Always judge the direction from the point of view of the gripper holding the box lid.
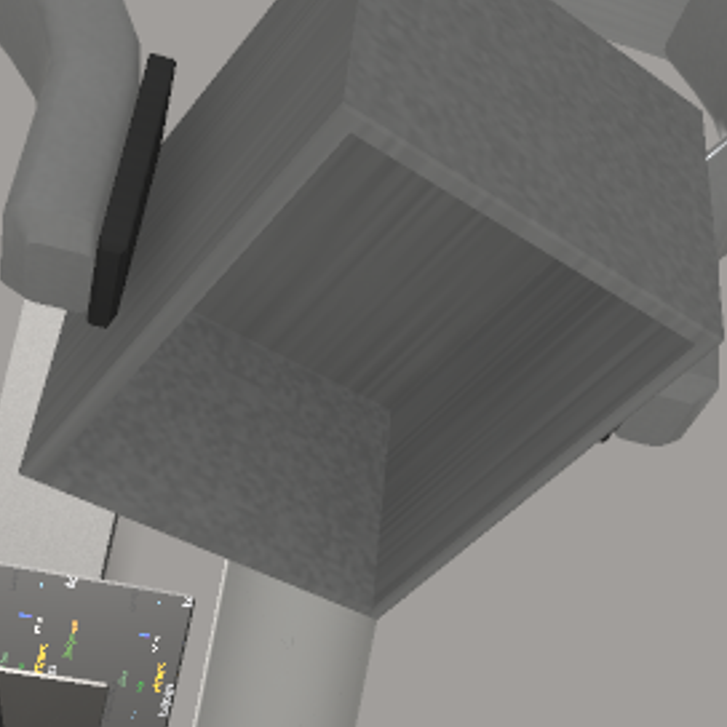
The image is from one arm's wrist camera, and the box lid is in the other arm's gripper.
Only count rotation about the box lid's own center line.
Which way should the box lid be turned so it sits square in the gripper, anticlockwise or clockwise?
clockwise
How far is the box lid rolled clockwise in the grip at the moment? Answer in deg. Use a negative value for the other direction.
-20
